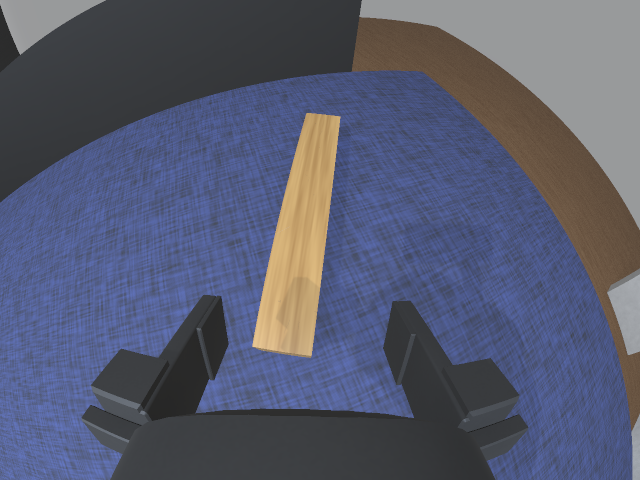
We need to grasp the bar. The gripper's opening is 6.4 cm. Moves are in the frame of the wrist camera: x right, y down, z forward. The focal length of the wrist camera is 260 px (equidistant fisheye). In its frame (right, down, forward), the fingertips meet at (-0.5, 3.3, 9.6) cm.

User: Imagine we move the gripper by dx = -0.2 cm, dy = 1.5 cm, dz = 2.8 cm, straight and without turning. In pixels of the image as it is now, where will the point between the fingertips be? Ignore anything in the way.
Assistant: (306, 336)

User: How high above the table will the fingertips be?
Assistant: 4.2 cm

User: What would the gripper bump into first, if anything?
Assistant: Nothing
